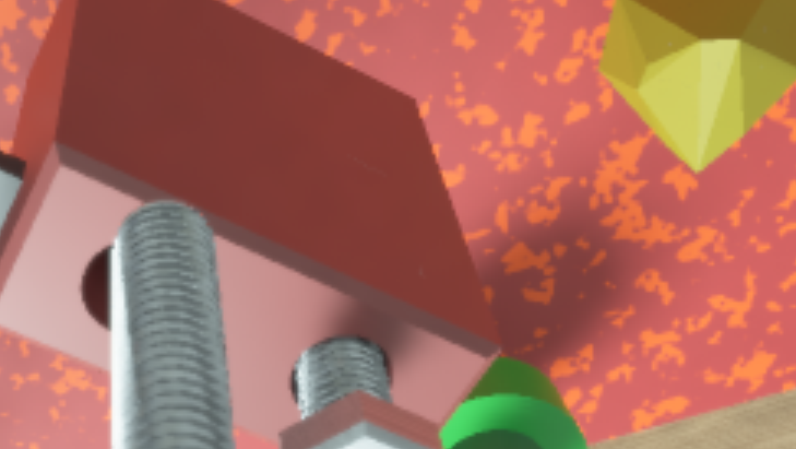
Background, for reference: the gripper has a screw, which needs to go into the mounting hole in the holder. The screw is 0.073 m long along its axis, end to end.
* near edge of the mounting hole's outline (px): [134, 239]
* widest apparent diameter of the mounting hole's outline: 106 px
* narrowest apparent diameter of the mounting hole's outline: 96 px
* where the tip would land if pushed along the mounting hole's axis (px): [164, 206]
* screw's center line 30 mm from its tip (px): [171, 390]
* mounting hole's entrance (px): [133, 289]
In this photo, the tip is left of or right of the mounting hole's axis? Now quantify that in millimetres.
right, 4 mm
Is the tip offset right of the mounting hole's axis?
yes
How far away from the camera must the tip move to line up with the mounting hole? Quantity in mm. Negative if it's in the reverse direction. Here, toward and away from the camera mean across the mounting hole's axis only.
11
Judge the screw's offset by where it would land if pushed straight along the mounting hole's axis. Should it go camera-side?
No.
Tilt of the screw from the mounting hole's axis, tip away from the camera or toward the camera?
toward
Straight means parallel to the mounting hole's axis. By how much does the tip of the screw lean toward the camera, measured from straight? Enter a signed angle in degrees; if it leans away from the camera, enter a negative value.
2°
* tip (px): [164, 244]
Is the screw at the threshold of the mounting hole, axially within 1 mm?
no
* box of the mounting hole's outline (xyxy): [80, 240, 186, 336]
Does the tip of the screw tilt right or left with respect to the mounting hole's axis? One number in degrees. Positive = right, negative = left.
-2
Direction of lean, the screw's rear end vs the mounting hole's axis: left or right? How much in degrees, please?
right, 2 degrees
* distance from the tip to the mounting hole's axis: 12 mm
